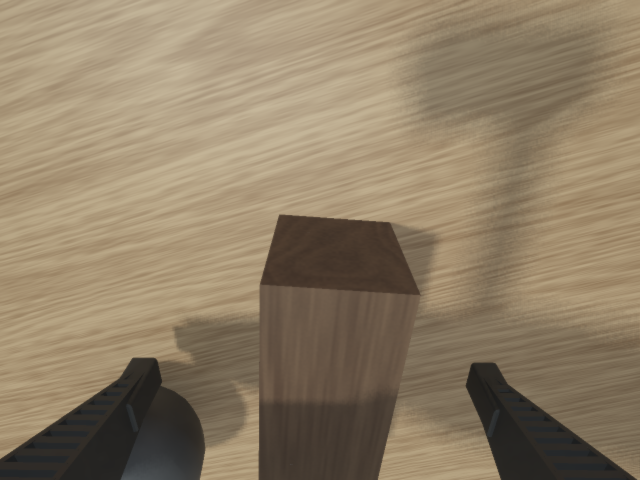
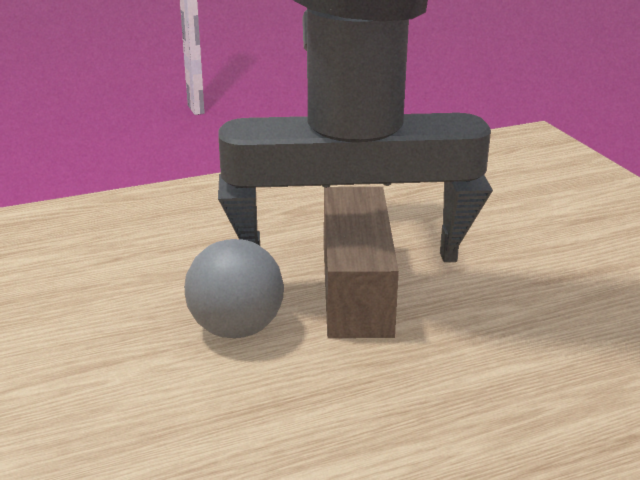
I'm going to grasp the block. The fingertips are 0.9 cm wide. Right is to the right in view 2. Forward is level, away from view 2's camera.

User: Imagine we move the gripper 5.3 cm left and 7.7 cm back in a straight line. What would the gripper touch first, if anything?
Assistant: The ball
